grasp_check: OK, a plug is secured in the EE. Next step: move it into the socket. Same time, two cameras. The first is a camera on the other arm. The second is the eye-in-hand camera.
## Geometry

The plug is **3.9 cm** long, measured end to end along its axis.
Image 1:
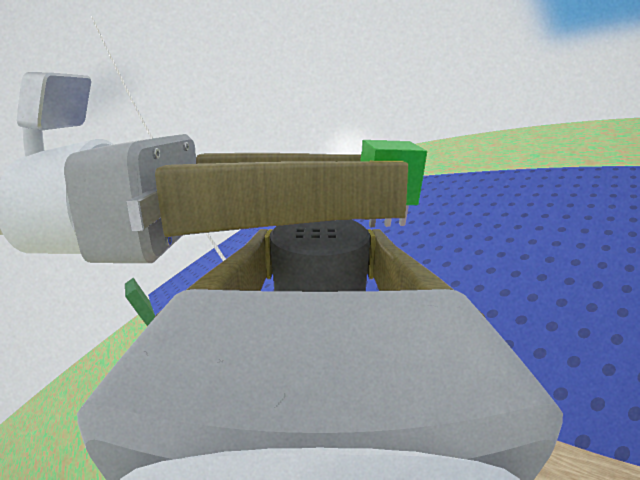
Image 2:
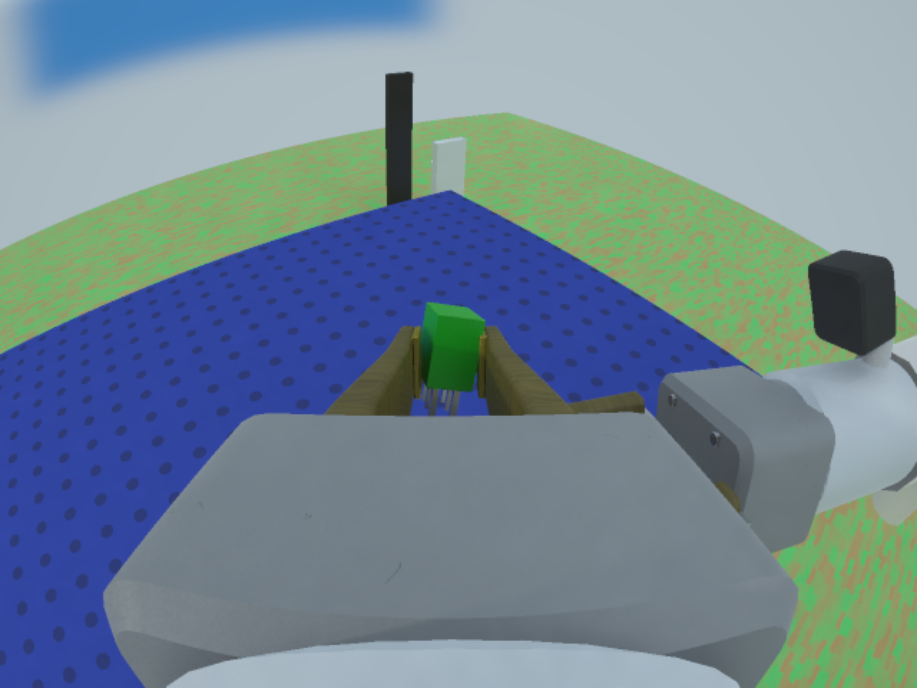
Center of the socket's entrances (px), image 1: (315, 233)
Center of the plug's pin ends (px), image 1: (384, 221)
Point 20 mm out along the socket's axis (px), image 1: (315, 194)
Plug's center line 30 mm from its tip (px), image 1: (392, 163)
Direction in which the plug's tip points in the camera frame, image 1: [-0.04, 0.86, 0.51]
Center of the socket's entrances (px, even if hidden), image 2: (428, 468)
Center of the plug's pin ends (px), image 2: (437, 408)
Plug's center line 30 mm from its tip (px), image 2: (450, 334)
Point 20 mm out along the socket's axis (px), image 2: (430, 413)
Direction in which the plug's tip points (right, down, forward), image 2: [-0.17, 0.96, 0.22]
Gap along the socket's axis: 7.0 mm
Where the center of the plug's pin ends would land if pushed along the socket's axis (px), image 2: (436, 424)
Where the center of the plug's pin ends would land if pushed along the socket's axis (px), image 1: (383, 234)

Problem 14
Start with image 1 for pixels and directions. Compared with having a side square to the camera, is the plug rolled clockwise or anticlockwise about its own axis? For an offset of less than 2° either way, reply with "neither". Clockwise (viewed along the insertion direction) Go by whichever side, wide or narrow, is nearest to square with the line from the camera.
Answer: Anticlockwise

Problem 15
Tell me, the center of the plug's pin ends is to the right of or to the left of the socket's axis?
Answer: Right

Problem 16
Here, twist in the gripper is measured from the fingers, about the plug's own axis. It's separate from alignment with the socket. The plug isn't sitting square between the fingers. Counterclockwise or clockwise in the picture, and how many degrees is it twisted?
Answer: Counterclockwise, 12°

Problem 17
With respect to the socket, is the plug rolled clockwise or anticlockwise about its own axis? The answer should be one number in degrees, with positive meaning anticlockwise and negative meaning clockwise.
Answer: 12

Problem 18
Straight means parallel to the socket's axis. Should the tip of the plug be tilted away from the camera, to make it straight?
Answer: No

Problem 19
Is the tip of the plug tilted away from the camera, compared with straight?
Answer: Yes

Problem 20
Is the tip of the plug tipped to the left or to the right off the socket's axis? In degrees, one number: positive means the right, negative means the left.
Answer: -3

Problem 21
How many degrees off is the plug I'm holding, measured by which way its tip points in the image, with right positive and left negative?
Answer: -3°

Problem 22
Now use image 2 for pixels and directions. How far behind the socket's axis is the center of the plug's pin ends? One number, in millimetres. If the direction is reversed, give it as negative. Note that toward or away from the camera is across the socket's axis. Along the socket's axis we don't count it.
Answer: 33.8

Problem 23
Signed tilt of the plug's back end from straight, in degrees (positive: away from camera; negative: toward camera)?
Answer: +2°

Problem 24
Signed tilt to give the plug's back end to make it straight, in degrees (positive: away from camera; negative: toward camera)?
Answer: -2°
